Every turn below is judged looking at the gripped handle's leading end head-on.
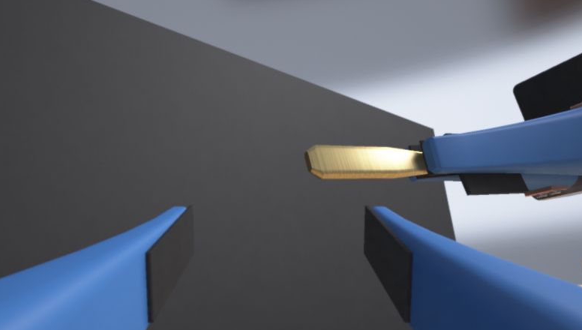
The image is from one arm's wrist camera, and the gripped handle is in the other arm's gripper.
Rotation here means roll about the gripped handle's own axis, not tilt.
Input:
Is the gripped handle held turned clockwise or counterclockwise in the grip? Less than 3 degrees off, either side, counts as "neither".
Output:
counterclockwise
